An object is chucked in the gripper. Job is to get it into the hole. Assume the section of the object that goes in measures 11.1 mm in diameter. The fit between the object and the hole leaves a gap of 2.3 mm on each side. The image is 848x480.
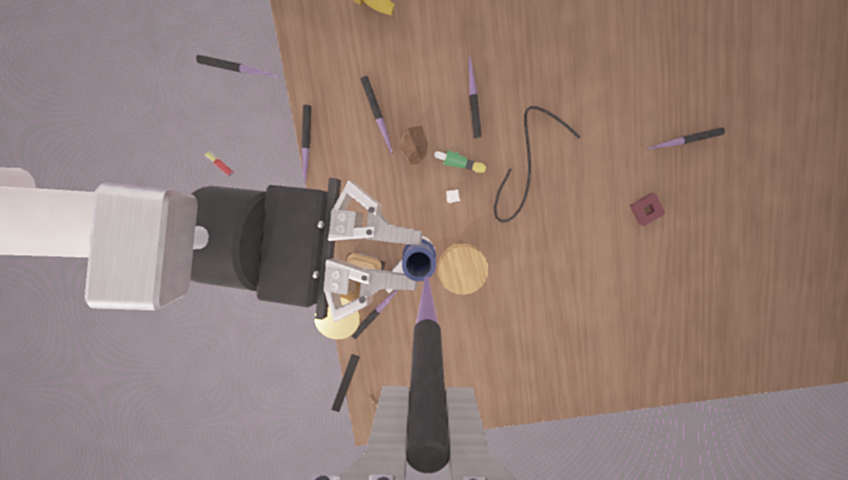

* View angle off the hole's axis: 6°
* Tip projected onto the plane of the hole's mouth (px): [426, 276]
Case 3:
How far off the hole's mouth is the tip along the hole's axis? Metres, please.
Unclear from nearly end-on: about 0.0000 to 0.0110 m. A look from the side would settle it.
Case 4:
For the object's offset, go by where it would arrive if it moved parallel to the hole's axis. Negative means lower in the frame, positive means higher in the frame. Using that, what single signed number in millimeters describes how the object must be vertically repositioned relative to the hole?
+7.4 mm
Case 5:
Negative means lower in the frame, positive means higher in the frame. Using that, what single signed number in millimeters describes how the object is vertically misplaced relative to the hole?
-7.4 mm
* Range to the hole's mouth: 20.9 cm
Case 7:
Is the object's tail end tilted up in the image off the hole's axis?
No
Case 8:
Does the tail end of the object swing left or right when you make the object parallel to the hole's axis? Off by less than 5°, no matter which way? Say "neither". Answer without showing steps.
neither
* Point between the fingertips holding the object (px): [427, 397]
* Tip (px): [426, 277]
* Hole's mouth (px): [418, 264]
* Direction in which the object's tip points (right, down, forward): [0.01, -0.33, 0.94]
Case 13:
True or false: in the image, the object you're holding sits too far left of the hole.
False
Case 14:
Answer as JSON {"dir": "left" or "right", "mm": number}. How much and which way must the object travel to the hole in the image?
{"dir": "left", "mm": 4.9}
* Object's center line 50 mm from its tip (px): [427, 325]
